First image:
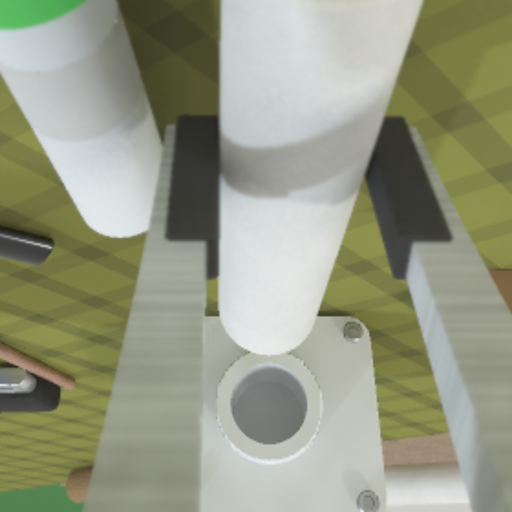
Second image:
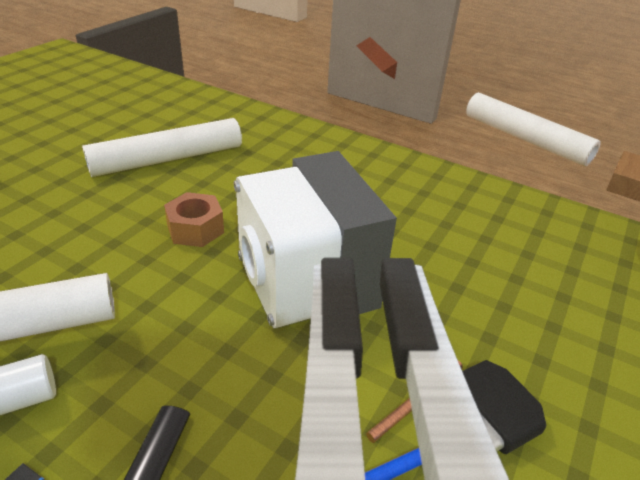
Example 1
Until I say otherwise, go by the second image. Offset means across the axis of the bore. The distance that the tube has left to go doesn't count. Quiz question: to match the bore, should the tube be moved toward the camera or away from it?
Toward it
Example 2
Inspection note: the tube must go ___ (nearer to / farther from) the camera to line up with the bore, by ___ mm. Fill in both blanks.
Nearer to, 3.3 mm
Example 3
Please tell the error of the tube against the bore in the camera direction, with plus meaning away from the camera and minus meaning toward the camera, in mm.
+3.3 mm
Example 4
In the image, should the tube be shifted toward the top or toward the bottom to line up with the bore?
Toward the top
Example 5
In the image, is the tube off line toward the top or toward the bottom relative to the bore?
Toward the bottom
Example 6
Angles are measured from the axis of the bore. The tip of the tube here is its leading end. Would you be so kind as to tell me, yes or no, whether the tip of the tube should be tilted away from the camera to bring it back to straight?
Yes
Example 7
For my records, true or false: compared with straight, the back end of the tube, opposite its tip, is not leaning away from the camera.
False
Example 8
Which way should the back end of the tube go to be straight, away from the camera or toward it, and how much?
Toward the camera, 2 degrees.
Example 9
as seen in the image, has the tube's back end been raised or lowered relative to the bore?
it's been raised.
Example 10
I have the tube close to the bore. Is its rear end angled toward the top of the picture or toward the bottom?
Top
